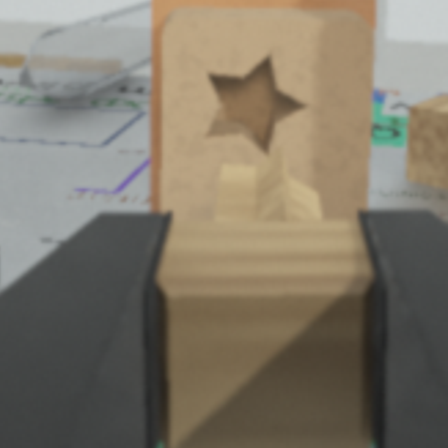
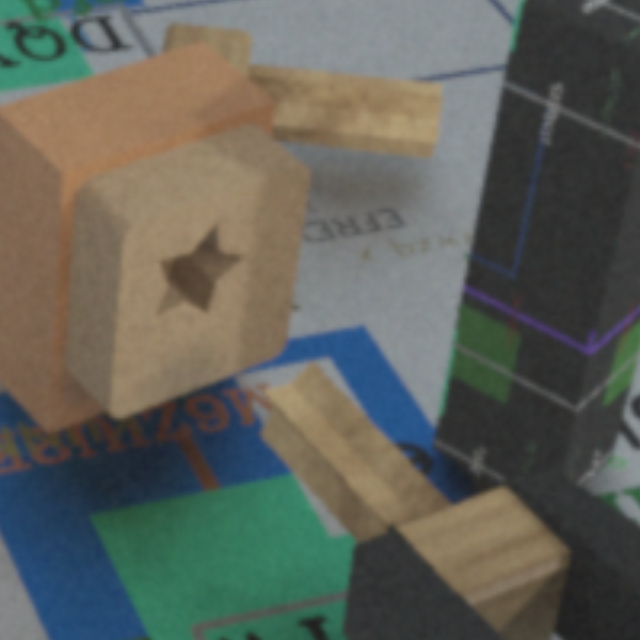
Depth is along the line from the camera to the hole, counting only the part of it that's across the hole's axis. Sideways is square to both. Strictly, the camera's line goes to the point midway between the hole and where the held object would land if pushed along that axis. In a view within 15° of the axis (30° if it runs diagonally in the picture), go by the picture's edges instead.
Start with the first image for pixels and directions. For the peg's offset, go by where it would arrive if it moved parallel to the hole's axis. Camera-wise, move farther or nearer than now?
Nearer
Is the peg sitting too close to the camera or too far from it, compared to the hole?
Too far
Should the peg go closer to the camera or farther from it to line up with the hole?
Closer
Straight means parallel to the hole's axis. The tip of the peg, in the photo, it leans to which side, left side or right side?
right
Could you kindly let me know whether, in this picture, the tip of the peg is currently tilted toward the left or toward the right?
The tip is tilted toward the right.
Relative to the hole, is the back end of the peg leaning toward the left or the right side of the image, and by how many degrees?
Toward the left side, 4 degrees
